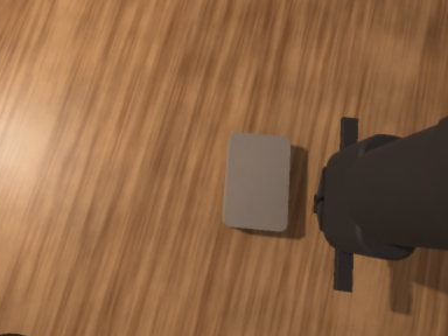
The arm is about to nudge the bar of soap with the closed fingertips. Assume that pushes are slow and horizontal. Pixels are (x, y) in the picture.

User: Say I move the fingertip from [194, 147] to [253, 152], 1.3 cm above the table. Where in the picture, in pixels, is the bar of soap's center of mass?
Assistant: [255, 181]

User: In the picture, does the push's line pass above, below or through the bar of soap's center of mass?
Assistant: Above it

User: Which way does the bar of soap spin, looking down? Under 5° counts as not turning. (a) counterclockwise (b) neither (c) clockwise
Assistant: c
